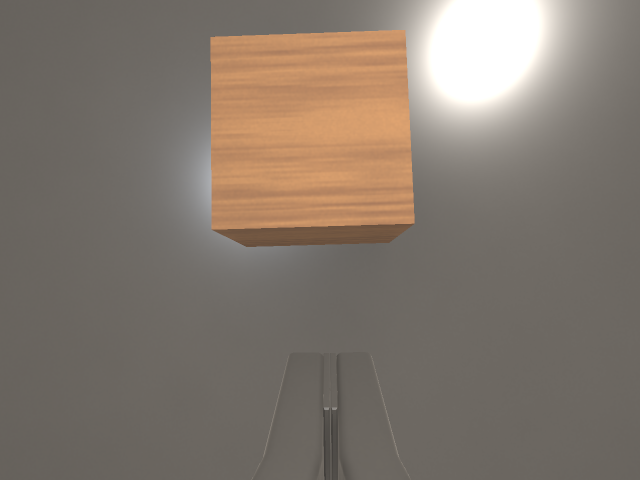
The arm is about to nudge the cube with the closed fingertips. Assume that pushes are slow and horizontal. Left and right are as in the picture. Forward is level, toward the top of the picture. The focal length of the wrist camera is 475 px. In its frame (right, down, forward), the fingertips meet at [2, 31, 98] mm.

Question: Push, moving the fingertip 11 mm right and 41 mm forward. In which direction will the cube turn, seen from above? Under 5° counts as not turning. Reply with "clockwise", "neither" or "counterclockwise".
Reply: counterclockwise

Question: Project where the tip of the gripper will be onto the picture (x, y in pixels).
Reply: [380, 192]

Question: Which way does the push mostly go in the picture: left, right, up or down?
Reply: up
